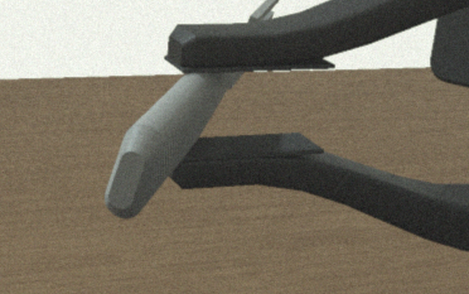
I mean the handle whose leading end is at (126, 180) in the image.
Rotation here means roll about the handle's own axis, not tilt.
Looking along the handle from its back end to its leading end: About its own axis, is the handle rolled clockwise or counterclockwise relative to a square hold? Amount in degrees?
15.1° counterclockwise

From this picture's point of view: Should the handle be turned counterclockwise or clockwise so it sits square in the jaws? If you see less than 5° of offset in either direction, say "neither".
counterclockwise
